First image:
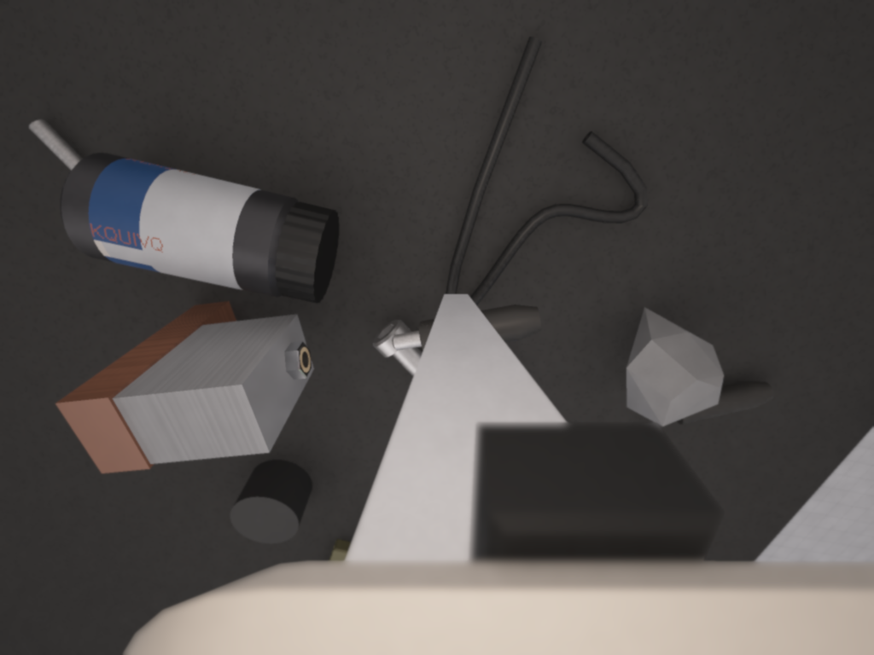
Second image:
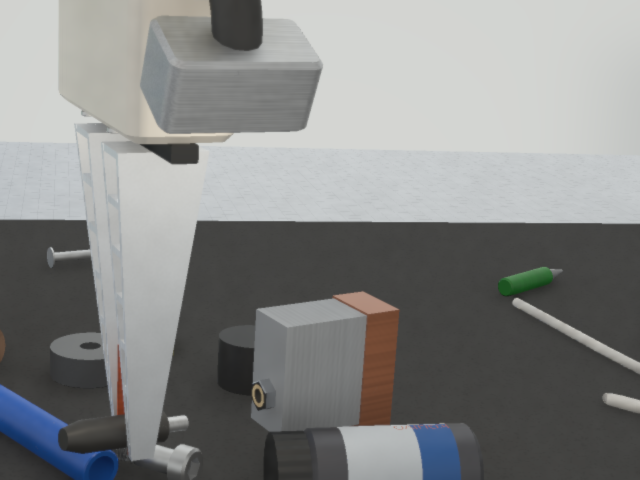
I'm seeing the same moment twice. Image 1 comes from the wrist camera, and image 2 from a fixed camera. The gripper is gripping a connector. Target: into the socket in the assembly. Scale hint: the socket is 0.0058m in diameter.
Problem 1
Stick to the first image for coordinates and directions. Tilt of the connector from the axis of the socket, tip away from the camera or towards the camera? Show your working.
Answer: If it were straight, the connector would be seen about 80° from end-on
It's seen about 72° from end-on
Its rear end leans 80 - 72 = 8° towards the camera, so its tip points away from the camera
=> away
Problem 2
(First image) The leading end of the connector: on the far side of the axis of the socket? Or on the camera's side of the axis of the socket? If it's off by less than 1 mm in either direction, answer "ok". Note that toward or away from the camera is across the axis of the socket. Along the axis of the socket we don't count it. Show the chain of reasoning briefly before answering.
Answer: The first image: tip at [393, 342], socket at [305, 359]
The second image: tip at [186, 422], socket at [258, 395]
Let g be the gap along the axis, d the offset away from the first image's camera, and s the offset downward in the first image
s ≈ -2.4 mm
In the first image it looks 29.7 mm out along the axis: 0.93 g + 0.37 d = 29.7
In the second image it looks 4.9 mm across the axis (down is positive): 0.6 d - 0.8 s = 4.9
Solving: g = 30.0 mm, d = 5.0 mm
=> far side
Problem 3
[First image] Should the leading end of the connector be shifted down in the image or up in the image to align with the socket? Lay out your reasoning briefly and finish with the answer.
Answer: Tip at [393, 342], socket at [305, 359]
Gap along the axis ≈ 30.0 mm
Pushed straight in, it lands at [310, 352]
Its miss has a component of 6.8 px up in the image
Scale that way ≈ 2.88 px/mm
Offset = 6.8 / 2.88 = 2.4 mm
=> down
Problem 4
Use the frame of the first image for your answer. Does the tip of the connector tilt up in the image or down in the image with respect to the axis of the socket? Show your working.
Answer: Tip at [393, 342]
50 mm back along its center line: [539, 318]
If it were straight, that would be at [538, 326]
The difference has a component of 7.9 px up in the image
At about 3.0 px/mm, that's 7.9 / 3.0 = 2.6 mm
Its rear end leans asin(2.6 / 50) = 3° that way, so its tip points down in the image
=> down
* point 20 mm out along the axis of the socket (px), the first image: [362, 353]
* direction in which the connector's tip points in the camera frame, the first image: [-0.96, 0.17, 0.20]
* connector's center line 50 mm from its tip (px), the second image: [63, 439]
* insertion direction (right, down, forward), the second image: [0.84, -0.09, 0.53]
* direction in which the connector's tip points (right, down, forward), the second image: [0.76, -0.01, 0.64]
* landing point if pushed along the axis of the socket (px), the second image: [257, 409]
